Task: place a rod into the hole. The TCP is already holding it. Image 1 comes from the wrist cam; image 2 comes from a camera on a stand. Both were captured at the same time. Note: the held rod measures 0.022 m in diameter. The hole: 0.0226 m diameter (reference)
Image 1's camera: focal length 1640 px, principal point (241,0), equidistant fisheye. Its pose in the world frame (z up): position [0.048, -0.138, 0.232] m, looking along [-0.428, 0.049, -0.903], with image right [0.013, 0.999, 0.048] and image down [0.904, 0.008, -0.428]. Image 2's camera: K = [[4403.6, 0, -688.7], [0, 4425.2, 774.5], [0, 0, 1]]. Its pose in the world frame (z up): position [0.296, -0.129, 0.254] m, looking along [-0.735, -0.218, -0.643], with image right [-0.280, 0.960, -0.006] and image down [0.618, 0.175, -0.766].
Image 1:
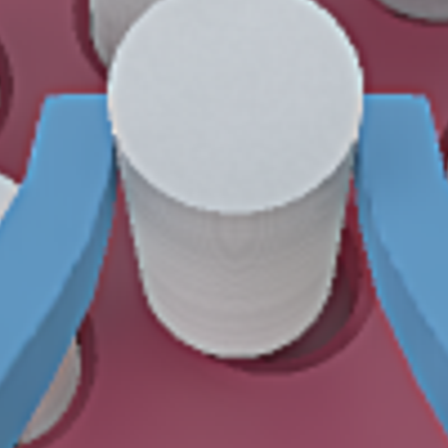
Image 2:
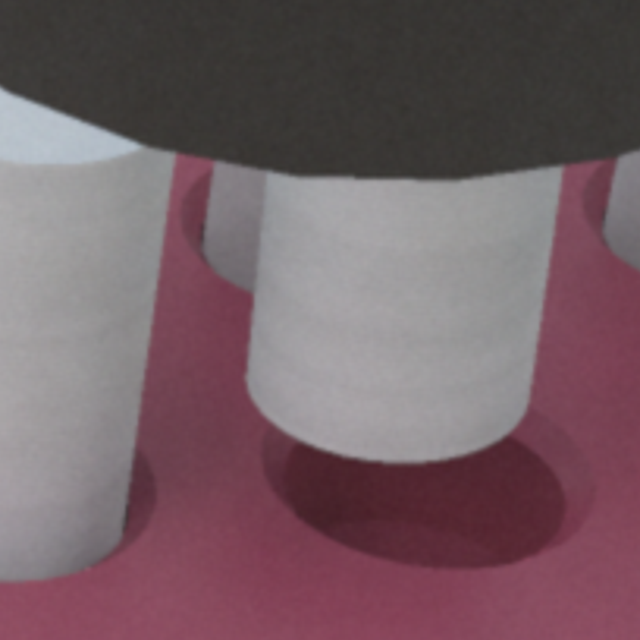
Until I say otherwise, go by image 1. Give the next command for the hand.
Tilt the rod's rear end 3° right, pivoting on its leading end. Shift the rod 4 mm right and 3 mm farther from the camera. Then slide it straight in.
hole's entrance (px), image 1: (270,266)
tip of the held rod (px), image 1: (237,263)
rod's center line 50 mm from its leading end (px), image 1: (235,92)
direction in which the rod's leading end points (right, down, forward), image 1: [0.00, 0.44, 0.90]
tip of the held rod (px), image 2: (387,383)
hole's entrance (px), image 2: (427,469)
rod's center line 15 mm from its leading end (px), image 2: (407,220)
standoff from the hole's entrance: 9 mm
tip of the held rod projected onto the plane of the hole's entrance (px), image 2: (370,476)
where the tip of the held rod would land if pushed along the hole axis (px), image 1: (233,285)
